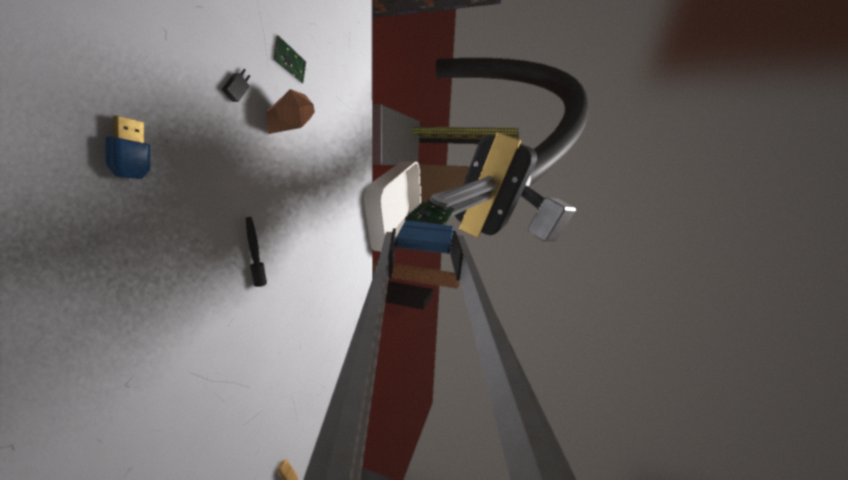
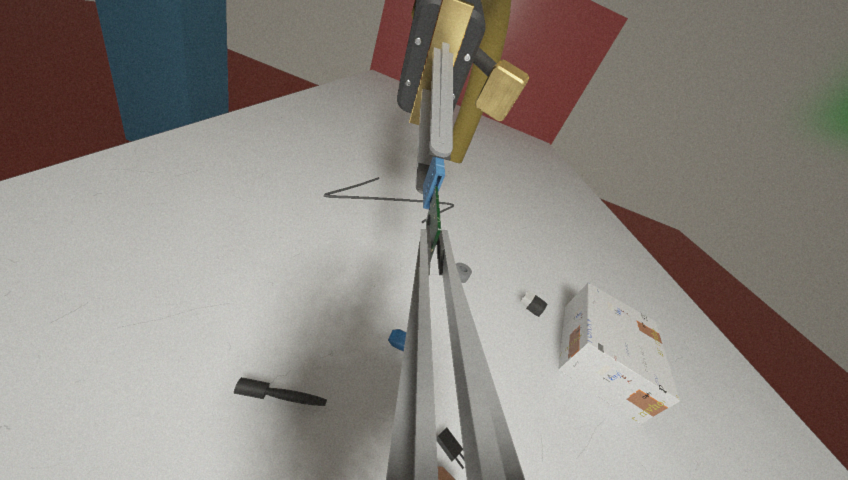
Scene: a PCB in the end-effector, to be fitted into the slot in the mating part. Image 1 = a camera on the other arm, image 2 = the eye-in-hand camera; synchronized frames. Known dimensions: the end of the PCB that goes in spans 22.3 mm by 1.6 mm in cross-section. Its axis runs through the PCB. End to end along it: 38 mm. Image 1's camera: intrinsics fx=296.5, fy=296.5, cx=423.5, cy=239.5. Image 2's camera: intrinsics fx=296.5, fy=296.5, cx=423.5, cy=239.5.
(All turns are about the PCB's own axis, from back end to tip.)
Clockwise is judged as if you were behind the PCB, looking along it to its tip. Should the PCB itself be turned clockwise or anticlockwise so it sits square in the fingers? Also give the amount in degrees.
Anticlockwise, 10.6°
